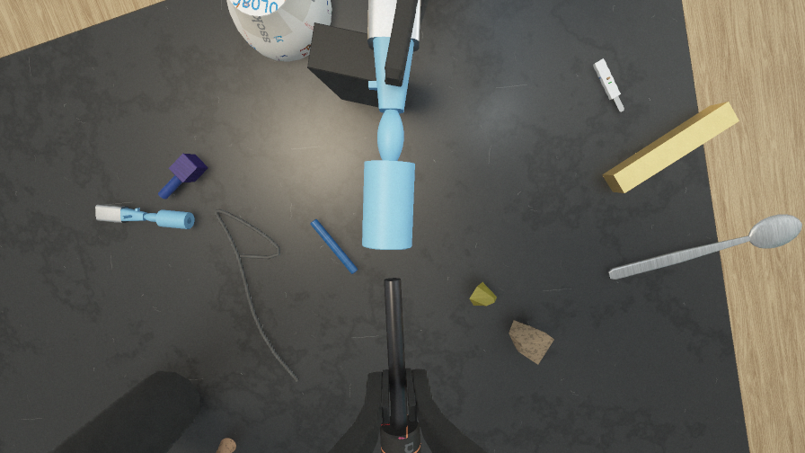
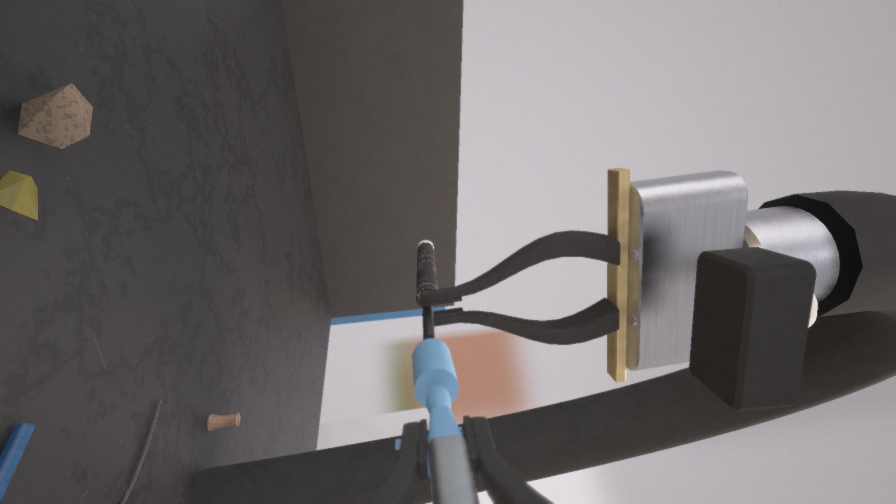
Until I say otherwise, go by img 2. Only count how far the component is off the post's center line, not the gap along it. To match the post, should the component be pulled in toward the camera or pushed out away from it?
Pulled in
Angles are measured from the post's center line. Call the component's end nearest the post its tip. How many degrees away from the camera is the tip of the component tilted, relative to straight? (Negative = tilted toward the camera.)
5°
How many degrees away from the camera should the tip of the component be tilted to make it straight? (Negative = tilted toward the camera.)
-5°
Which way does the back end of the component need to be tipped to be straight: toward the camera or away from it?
The back end needs to be tipped away from the camera.
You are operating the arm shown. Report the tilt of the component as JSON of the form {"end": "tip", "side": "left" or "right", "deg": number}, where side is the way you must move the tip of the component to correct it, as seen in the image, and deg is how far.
{"end": "tip", "side": "right", "deg": 3}
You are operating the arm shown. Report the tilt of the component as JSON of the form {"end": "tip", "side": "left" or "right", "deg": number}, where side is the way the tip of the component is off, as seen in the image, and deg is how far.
{"end": "tip", "side": "left", "deg": 3}
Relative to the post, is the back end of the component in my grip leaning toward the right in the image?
Yes
